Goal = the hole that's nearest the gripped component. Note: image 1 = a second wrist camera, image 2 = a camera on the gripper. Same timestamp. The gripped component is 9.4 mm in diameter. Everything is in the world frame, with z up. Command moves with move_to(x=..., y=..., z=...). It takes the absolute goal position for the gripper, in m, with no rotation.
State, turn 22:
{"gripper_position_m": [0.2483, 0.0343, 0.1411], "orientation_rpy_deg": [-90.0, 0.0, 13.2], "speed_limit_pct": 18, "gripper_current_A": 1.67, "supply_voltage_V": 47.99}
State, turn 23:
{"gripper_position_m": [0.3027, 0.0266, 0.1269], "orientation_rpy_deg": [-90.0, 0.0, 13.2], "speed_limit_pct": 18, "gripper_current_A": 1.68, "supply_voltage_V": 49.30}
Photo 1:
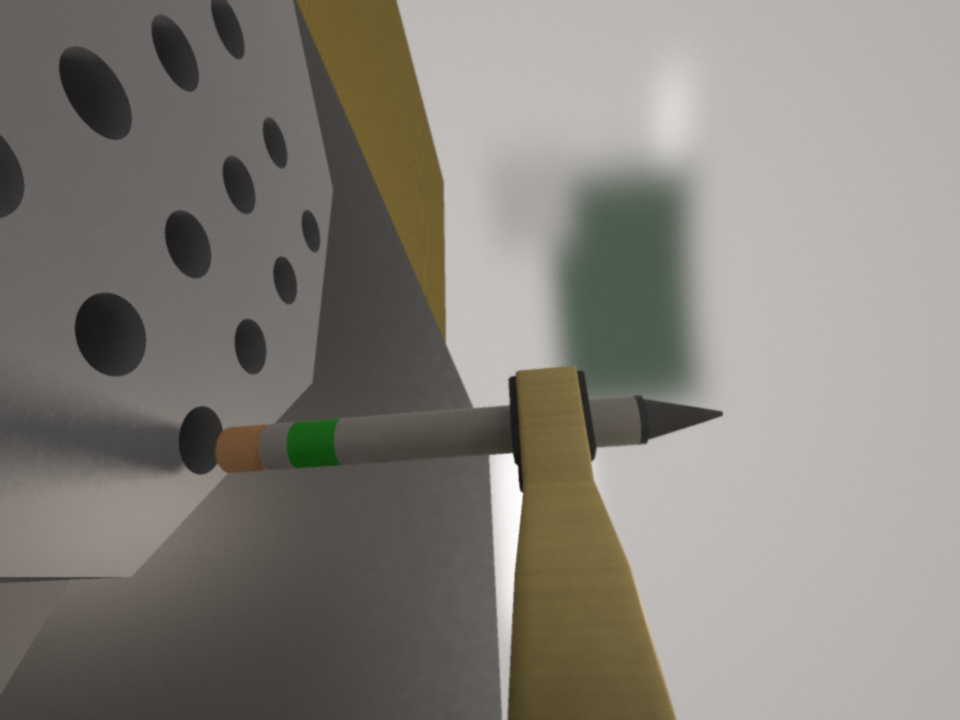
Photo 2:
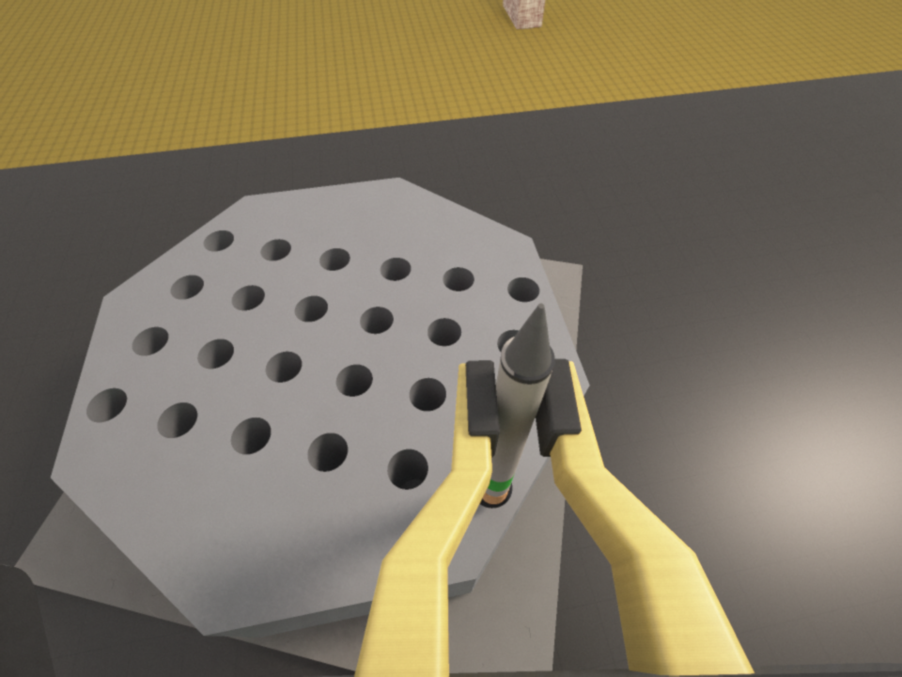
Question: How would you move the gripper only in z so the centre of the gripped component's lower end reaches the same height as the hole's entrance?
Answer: move_to(x=0.3027, y=0.0266, z=0.1208)
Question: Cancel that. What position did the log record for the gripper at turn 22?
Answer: [0.2483, 0.0343, 0.1411]
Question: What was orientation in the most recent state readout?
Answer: [-90.0, 0.0, 13.2]
